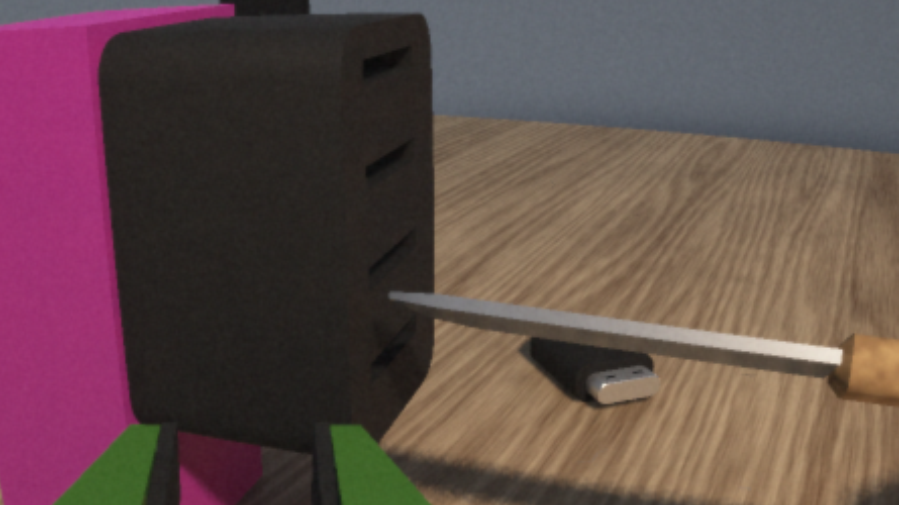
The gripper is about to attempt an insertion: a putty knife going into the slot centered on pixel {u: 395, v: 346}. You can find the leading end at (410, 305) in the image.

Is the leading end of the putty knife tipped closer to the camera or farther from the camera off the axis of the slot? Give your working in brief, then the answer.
If it were straight, the putty knife would be seen about 74° from end-on
It's seen about 71° from end-on
Its back end leans 74 - 71 = 3° closer to the camera, so its leading end points farther from the camera
So: Farther

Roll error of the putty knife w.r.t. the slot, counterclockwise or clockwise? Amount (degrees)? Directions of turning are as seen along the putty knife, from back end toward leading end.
Clockwise, 28°

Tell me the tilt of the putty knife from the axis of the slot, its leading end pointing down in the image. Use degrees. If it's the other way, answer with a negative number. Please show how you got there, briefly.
Leading end at (410, 305)
50 mm back along its center line: (735, 351)
If it were straight, that would be at (736, 335)
The difference has a component of 16.8 px down in the image
At about 7.04 px/mm, that's 16.8 / 7.04 = 2.4 mm
Its back end leans asin(2.4 / 50) = 3° that way, so its leading end points up in the image
So: -3

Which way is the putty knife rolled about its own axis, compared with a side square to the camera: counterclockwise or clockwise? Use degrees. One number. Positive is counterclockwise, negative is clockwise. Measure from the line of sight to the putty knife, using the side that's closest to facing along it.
-6

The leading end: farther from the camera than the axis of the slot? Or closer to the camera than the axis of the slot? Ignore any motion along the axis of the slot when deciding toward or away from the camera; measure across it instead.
Closer

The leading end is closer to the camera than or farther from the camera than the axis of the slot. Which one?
Closer

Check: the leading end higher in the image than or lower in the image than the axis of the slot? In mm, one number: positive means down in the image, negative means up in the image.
-6.9

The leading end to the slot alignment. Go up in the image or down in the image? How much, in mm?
Down, 6.9 mm

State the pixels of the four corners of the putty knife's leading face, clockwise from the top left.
(389, 291), (429, 311), (428, 317), (388, 298)

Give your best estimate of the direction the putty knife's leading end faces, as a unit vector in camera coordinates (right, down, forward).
[-0.87, -0.11, 0.47]

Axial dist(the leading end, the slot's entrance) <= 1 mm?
No

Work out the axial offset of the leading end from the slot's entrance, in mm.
5.5 mm

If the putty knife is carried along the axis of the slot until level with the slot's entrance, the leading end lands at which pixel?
(376, 302)
